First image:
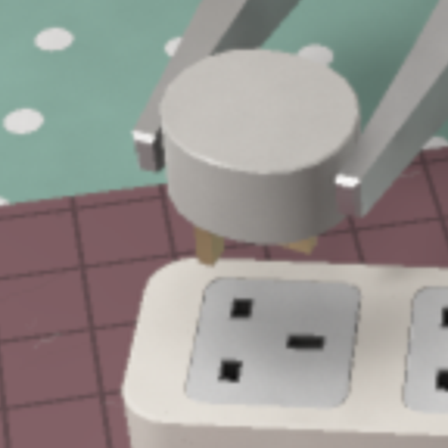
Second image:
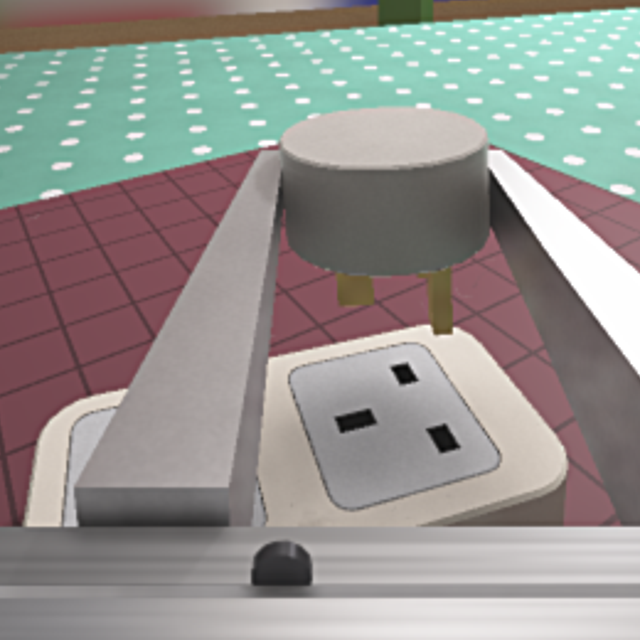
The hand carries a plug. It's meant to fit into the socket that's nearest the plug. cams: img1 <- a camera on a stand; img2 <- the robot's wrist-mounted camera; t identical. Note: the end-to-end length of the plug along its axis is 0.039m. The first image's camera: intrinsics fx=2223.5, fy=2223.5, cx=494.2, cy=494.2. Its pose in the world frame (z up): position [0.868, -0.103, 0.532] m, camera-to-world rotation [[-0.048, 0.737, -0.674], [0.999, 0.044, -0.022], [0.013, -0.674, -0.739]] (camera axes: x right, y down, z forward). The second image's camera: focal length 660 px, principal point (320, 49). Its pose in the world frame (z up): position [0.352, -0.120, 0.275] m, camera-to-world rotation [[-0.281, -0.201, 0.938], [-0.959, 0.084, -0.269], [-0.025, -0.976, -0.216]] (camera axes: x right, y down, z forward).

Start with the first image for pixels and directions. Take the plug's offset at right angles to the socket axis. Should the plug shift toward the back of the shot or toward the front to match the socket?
Toward the front
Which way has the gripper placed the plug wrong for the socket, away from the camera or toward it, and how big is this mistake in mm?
Away from the camera, 2 mm.
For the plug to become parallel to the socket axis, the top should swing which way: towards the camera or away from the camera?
Away
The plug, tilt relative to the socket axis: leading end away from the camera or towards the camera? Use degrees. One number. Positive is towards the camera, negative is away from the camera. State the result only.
-3
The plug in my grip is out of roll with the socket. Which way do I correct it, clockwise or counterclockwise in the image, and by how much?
Counterclockwise, by 16°.
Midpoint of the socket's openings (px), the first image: (275, 340)
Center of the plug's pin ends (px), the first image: (267, 237)
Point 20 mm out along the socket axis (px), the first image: (270, 279)
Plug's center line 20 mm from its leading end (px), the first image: (263, 173)
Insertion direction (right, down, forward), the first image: [-0.01, 0.67, 0.74]
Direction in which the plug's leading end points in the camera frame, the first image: [-0.04, 0.64, 0.77]
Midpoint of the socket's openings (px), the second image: (385, 413)
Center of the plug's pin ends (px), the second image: (389, 300)
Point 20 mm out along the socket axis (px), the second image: (385, 338)
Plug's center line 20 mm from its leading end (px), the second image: (385, 216)
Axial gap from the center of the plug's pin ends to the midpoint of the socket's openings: 31 mm
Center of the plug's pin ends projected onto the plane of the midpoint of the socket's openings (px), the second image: (389, 419)
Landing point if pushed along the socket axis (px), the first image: (275, 334)
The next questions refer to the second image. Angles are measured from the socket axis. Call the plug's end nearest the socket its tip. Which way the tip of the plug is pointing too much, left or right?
It points too much to the right.
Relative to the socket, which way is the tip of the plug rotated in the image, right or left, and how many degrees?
Right, 2 degrees
